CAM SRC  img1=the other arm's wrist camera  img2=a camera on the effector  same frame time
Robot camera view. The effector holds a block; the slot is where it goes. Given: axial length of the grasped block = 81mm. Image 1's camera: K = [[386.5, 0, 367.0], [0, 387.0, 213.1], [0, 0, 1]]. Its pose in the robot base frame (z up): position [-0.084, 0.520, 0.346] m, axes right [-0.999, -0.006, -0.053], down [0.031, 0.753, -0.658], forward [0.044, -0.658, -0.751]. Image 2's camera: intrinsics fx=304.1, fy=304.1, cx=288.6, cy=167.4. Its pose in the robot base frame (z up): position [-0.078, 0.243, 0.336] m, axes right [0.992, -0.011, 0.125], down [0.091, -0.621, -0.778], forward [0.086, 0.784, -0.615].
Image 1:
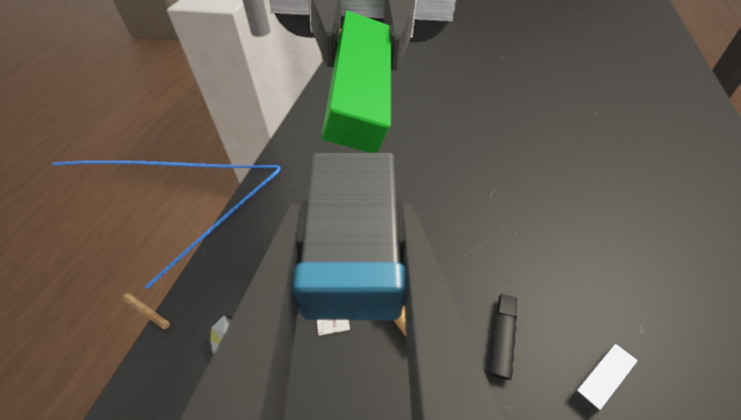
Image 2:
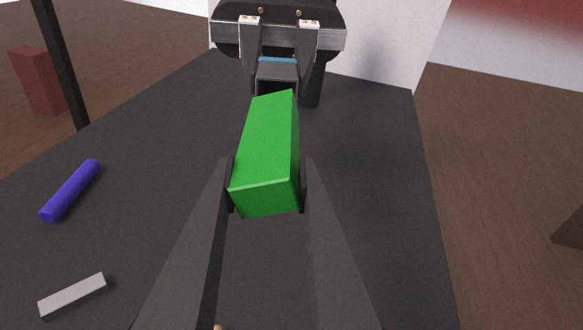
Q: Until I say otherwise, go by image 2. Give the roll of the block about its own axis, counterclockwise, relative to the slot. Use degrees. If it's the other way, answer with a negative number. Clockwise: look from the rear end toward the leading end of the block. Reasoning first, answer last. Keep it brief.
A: Across its leading end, its midline runs from [258, 109] to [294, 100]
Matched to the slot, that would run from [257, 103] to [294, 106]
So it's rolled about 18° counterclockwise
Final answer: 18
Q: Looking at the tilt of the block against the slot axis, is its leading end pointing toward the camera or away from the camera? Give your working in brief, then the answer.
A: If it were straight, the block would be seen about 21° from end-on
It's seen about 25° from end-on
Its rear end leans 25 - 21 = 4° away from the camera, so its leading end points toward the camera
Final answer: Toward
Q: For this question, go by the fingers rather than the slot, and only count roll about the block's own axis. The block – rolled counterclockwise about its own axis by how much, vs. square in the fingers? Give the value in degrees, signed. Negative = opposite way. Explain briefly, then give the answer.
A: Across its leading end, its midline runs from [258, 109] to [294, 100]
Square in the fingers, that would run from [257, 104] to [294, 105]
So it's rolled about 16° counterclockwise
Final answer: 16
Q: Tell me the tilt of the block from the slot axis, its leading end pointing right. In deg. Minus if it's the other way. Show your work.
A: Leading end at [276, 105]
50 mm back along its center line: [270, 153]
If it were straight, that would be at [274, 146]
The difference has a component of 4.4 px left
At about 2.3 px/mm, that's 4.4 / 2.3 = 1.9 mm
Its rear end leans asin(1.9 / 50) = 2° that way, so its leading end points right
Final answer: 2
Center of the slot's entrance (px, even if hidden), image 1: [353, 172]
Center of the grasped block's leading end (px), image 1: [354, 134]
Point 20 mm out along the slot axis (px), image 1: [354, 132]
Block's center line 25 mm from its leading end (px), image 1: [358, 95]
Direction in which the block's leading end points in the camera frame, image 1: [-0.04, 0.77, -0.63]
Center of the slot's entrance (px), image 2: [276, 94]
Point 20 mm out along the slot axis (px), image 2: [276, 105]
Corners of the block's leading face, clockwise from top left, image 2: [254, 98], [291, 89], [297, 112], [261, 119]
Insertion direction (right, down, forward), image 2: [-0.02, -0.54, 0.84]
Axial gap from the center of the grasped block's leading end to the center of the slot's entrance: 19.0 mm
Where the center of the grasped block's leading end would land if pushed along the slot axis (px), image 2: [276, 94]
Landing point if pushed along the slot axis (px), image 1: [353, 172]
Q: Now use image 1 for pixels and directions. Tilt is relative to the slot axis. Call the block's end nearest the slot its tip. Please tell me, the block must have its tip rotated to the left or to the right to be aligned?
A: To the right.
